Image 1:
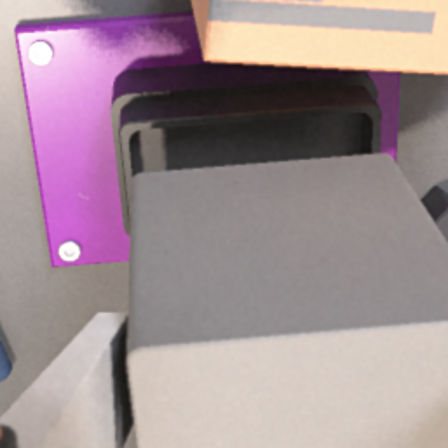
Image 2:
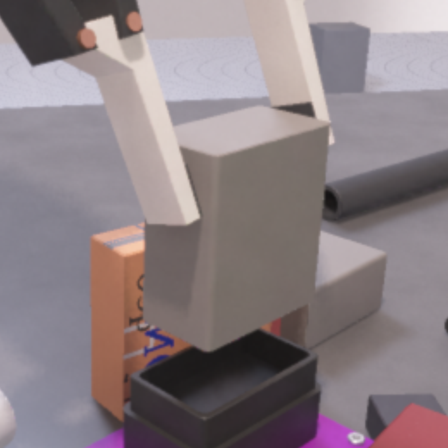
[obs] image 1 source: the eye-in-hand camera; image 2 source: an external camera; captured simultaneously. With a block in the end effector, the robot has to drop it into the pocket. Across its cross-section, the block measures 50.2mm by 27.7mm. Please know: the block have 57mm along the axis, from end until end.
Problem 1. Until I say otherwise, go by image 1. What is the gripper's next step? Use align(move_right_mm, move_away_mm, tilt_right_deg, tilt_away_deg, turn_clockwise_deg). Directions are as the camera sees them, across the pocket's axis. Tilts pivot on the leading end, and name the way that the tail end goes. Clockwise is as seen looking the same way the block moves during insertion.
align(0.1, -0.3, 0, 0, 0)
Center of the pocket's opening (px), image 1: (253, 183)
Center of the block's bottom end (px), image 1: (264, 226)
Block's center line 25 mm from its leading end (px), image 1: (282, 293)
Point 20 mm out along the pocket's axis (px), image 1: (264, 226)
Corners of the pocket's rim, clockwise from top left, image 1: (127, 130), (373, 111), (370, 233), (140, 252)
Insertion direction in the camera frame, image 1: [-0.06, -0.44, 0.89]
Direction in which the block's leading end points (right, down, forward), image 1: [-0.06, -0.44, 0.89]
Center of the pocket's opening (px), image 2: (226, 364)
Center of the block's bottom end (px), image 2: (230, 309)
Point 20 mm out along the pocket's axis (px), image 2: (229, 307)
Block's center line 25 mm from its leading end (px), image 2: (234, 234)
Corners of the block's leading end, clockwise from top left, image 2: (139, 319), (248, 273), (316, 300), (208, 354)
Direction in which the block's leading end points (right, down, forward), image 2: [-0.01, 0.93, 0.37]
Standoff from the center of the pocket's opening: 0.019 m
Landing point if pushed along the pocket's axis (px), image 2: (227, 365)
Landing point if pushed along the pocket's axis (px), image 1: (253, 185)
